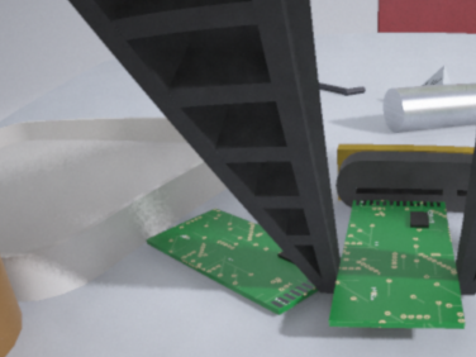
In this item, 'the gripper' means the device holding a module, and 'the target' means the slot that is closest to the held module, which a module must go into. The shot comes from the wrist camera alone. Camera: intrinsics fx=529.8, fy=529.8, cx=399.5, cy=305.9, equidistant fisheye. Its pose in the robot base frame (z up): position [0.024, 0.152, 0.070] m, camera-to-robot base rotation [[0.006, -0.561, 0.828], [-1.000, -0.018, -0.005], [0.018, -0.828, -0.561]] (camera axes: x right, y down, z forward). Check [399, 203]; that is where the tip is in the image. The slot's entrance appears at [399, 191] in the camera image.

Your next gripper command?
It's lined up and straight, so slide it straight in.
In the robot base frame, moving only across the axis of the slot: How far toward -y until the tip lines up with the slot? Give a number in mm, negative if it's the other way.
0.0
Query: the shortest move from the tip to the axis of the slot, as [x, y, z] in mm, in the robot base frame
[0.0, 0.0, 0.0]
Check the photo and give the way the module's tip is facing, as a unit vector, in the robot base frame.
[1.00, 0.00, 0.00]
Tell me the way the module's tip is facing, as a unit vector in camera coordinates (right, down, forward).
[0.01, -0.56, 0.83]
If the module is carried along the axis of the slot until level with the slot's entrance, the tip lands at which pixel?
[399, 191]
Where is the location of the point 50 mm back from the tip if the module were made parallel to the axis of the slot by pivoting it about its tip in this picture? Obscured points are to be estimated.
[397, 292]
